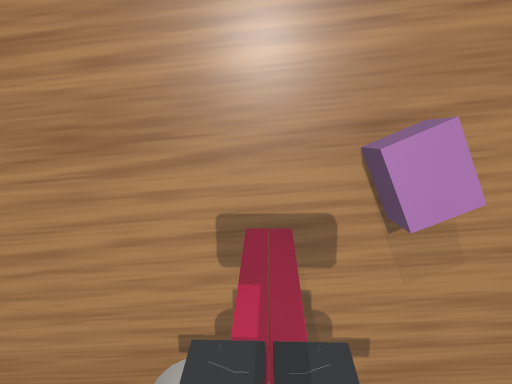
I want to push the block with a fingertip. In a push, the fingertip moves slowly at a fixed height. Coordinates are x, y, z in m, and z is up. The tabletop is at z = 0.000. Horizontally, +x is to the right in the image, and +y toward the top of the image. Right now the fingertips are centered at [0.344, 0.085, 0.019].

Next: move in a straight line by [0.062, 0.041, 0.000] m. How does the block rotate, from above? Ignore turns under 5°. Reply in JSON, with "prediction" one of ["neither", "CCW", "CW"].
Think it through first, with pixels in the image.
The push goes from [268, 245] to [399, 166].
In the image, it goes mostly right.
The center of mass is at [418, 173]. Projected to the push's height, it's at [423, 174].
The push's line passes above the center of mass.
Pushing right, above the center of mass, turns it clockwise.
Answer: {"prediction": "CW"}
